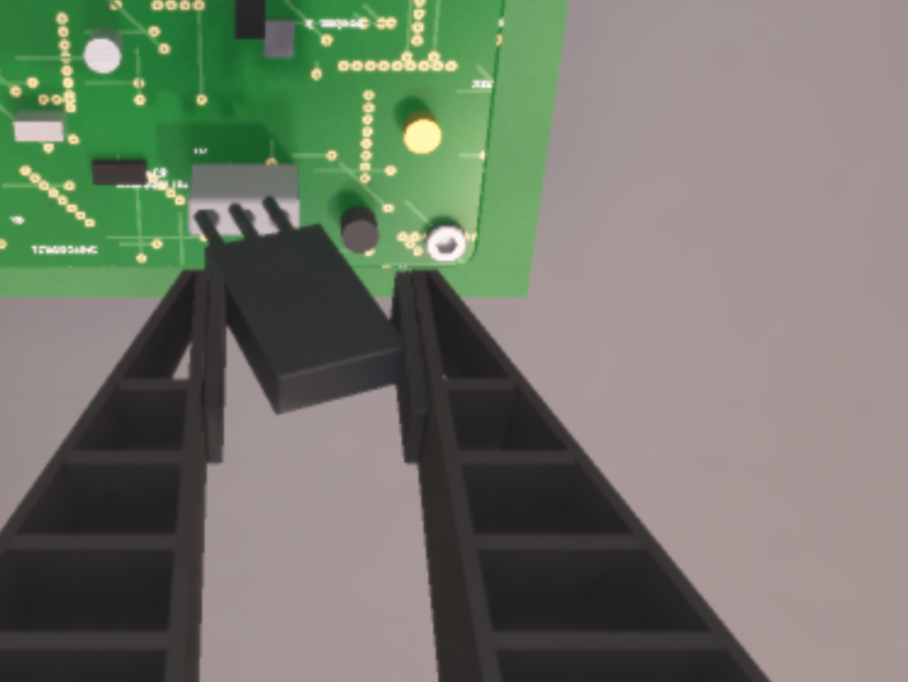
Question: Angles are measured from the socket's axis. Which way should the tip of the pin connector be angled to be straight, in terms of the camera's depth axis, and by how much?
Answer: Away from the camera, 6°
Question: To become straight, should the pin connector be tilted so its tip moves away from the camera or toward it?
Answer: It should be tilted so its tip moves away from the camera.
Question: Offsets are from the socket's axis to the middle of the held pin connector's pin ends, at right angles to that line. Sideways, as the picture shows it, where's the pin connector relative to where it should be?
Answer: Too far left
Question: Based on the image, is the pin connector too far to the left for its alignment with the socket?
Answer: Yes
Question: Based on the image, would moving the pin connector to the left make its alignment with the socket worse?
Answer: Yes
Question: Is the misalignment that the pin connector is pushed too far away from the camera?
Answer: No
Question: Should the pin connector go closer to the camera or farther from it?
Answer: Farther
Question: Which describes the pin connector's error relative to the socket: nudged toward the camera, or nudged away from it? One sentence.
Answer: It's nudged toward the camera.
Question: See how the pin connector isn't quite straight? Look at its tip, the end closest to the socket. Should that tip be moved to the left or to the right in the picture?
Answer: Right
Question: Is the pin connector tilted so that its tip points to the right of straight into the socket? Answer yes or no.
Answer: no
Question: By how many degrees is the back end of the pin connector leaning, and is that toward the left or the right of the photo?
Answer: 21°, toward the right.
